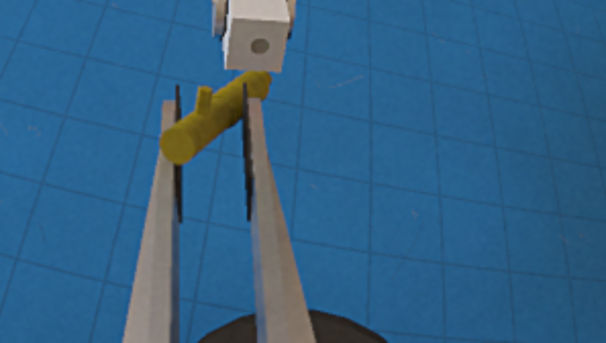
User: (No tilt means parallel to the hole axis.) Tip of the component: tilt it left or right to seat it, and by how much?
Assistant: Left by 19°
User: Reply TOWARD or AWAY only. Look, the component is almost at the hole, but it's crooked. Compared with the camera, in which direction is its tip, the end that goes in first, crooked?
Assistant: AWAY
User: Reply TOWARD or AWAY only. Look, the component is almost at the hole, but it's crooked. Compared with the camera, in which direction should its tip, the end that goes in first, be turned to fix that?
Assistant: TOWARD
